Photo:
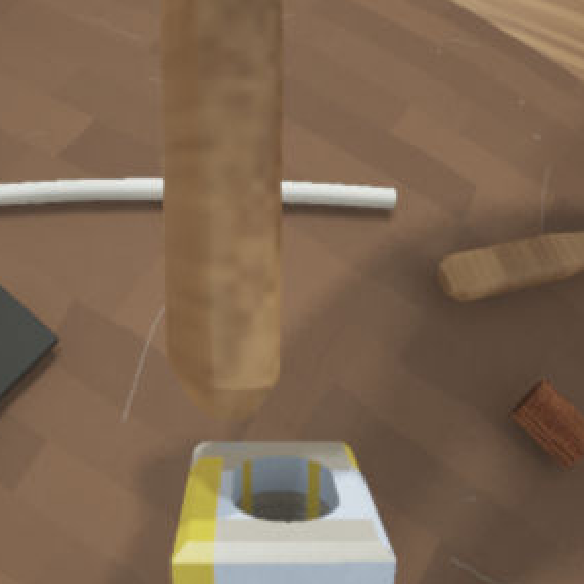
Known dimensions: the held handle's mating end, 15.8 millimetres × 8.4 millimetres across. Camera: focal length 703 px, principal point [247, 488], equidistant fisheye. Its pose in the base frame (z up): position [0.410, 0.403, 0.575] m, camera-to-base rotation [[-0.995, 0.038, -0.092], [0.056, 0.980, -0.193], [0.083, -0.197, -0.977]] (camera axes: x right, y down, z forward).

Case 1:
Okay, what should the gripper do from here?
Tilt the held handle's rear end 2.7° away from the viewer, pivoting on its leading end. Twist it 25.0° clockwise, as seen from its rear end. Shift the held handle 6.8 mm to the right and 3.1 mm away from the viewer. Then push it straight in.
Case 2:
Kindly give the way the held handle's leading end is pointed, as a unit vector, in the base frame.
[0.00, 0.80, -0.60]
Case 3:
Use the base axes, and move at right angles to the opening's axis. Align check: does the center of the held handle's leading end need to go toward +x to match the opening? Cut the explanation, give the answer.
no
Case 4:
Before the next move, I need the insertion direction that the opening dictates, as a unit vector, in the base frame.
[0.00, 0.83, -0.56]
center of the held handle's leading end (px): [221, 404]
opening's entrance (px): [284, 485]
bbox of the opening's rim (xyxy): [231, 456, 339, 521]
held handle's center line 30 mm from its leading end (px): [219, 106]
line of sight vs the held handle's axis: 71.5°
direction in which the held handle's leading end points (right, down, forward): [0.00, 0.90, 0.43]
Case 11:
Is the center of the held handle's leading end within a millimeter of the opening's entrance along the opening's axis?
no
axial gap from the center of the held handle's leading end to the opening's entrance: 10.2 mm
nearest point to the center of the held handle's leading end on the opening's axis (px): [285, 397]
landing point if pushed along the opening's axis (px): [222, 496]
